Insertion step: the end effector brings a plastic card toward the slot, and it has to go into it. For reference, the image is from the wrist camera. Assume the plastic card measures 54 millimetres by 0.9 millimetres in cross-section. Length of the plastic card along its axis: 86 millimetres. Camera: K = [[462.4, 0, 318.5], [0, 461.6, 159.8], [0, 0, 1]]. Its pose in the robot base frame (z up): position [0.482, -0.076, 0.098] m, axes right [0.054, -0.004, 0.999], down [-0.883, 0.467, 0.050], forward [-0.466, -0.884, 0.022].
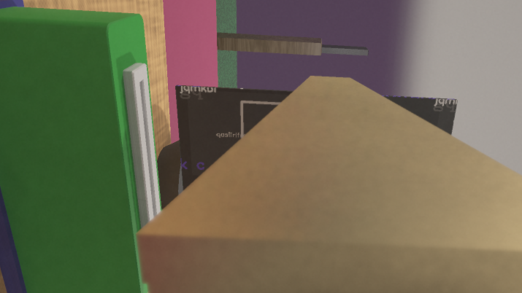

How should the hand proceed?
It's lined up and straight, so guide it straight in.

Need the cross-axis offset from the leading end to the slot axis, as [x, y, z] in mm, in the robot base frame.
[-0.3, -0.2, 0.0]

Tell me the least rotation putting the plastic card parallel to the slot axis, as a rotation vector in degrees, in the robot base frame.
[0, 0, 0]

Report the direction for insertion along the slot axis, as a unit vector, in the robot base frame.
[0.00, 0.00, -1.00]
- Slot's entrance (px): [150, 165]
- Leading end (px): [181, 166]
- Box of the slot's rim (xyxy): [140, 80, 158, 239]
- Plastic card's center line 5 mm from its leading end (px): [196, 166]
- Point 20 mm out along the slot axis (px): [211, 168]
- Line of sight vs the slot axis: 71°
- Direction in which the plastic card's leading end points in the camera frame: [-1.00, -0.05, -0.02]
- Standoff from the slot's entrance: 0.010 m
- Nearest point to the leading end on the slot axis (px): [181, 166]
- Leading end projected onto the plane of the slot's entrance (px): [149, 164]
